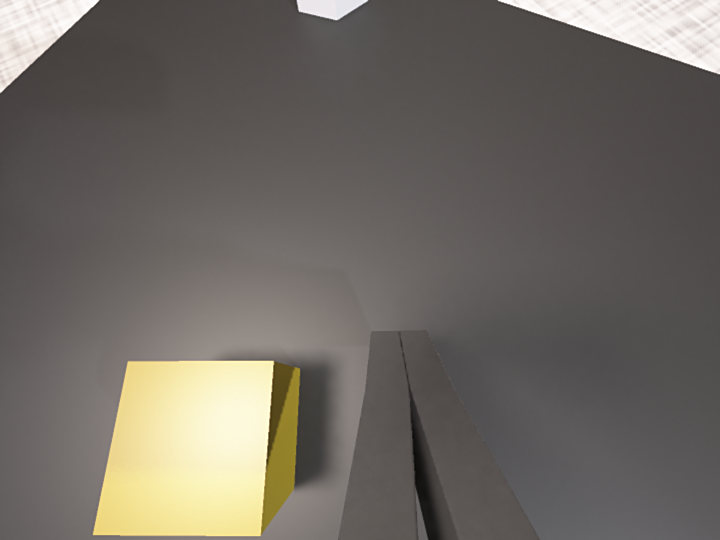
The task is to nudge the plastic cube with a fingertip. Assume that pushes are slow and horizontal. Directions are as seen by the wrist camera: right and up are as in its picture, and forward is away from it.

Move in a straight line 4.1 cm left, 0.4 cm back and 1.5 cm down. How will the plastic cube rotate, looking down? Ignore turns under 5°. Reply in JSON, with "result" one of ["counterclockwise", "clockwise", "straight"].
{"result": "straight"}
